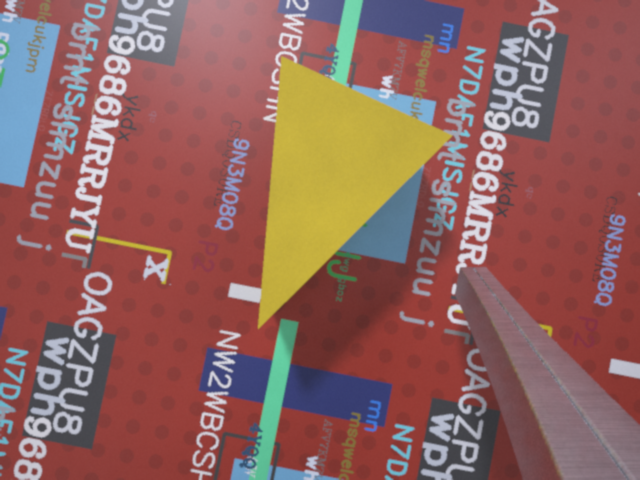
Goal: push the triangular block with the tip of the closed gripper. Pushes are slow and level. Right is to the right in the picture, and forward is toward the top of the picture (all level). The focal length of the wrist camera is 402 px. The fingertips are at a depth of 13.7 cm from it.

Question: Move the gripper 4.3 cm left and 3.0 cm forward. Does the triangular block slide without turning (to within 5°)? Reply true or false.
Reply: true
